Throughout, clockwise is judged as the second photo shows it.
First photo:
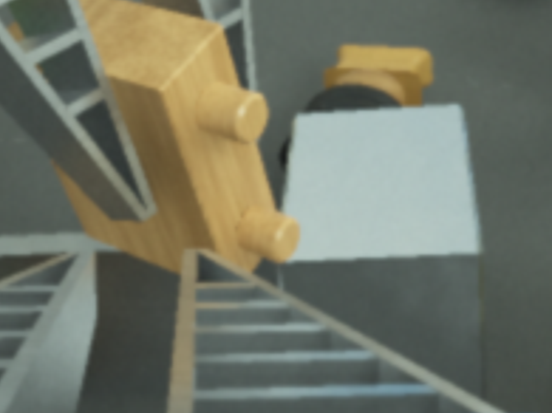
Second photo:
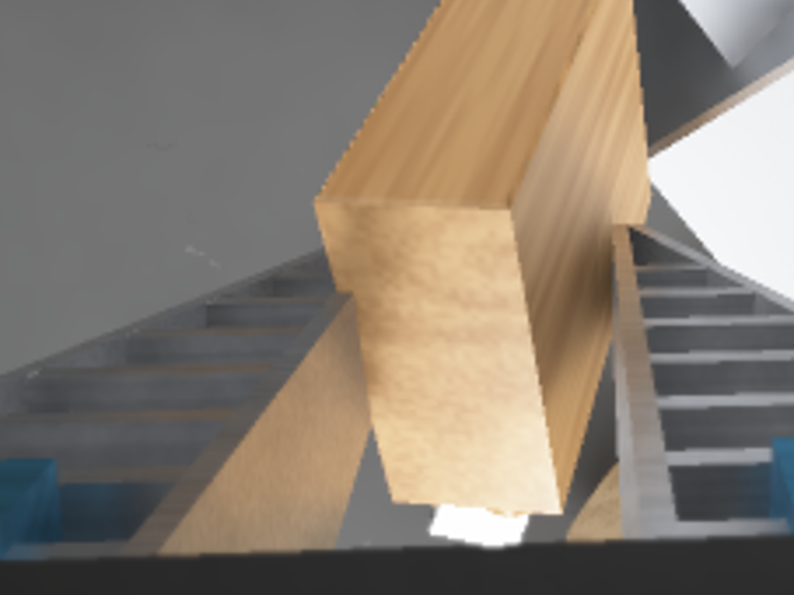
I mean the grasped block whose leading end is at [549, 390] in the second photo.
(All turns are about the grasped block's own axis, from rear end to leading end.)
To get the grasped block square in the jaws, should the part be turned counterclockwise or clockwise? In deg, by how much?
12° counterclockwise
